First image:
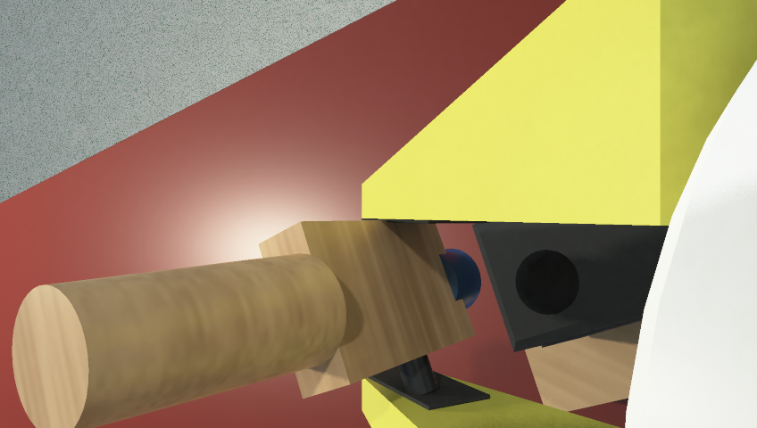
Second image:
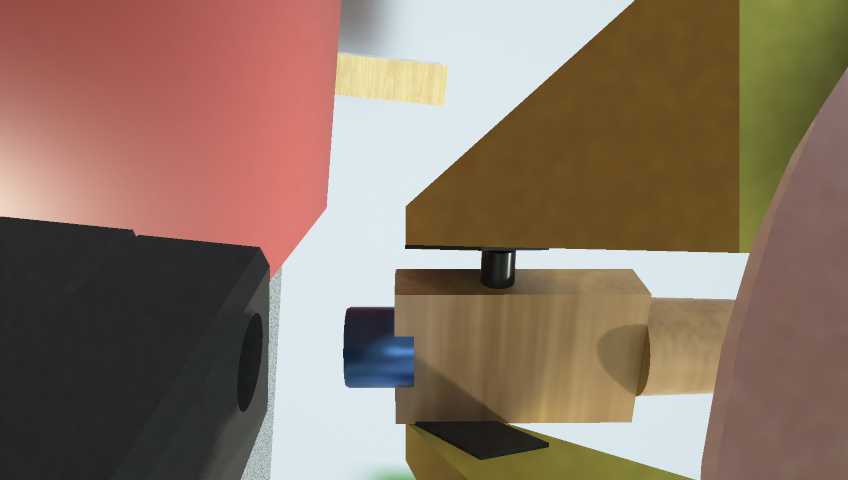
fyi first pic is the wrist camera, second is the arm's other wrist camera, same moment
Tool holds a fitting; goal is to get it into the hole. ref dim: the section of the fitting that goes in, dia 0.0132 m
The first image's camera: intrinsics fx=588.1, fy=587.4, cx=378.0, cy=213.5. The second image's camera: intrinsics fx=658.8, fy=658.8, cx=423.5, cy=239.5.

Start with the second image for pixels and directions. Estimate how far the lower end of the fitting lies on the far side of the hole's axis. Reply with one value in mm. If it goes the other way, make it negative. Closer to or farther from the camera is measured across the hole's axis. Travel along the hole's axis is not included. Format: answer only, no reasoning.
15.4

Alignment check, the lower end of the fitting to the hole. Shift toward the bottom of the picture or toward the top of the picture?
down

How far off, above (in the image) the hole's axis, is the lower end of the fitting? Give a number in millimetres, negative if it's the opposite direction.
3.5

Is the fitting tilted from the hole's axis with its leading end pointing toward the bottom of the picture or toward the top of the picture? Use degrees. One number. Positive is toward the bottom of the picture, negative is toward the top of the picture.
6

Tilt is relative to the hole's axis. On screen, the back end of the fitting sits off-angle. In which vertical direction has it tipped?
Up
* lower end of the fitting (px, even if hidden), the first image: (453,279)
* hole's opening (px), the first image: (546,282)
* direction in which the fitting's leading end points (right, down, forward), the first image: [0.57, 0.00, 0.82]
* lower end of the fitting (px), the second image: (346,347)
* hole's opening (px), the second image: (250,361)
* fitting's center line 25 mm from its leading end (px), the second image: (498,346)
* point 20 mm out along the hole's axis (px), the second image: (393,375)
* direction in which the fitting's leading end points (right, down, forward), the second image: [-1.00, 0.00, -0.03]
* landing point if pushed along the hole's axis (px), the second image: (274,339)
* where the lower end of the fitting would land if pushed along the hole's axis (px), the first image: (477,280)

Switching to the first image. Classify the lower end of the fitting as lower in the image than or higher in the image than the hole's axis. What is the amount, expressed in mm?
0.1 mm higher
